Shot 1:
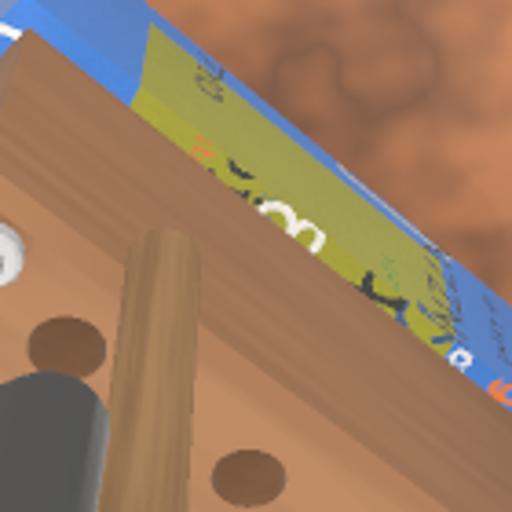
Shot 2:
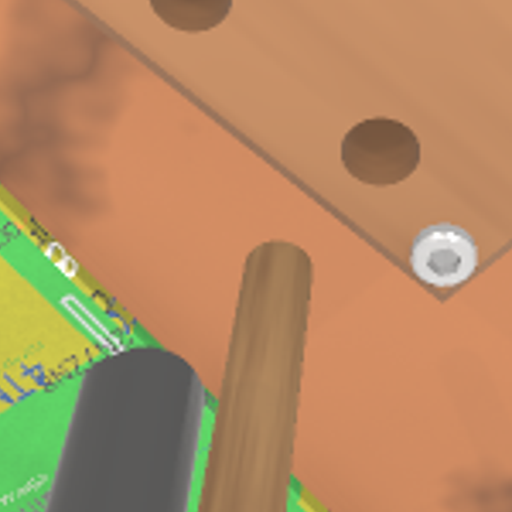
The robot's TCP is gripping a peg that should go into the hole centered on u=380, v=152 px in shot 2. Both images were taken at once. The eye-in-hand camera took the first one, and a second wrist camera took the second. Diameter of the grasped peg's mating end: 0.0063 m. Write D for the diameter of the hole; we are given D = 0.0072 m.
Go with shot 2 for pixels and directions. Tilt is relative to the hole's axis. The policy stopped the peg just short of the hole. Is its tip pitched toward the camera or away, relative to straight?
Its tip is pitched away from the camera.
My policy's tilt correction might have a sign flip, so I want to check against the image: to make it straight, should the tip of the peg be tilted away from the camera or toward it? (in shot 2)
The tip should be tilted toward the camera.
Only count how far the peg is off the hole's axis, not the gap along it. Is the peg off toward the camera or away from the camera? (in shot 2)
away from the camera
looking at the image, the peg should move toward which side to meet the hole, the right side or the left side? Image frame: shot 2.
the right side
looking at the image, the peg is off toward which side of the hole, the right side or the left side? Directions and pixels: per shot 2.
the left side
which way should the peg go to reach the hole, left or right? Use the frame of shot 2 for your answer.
right
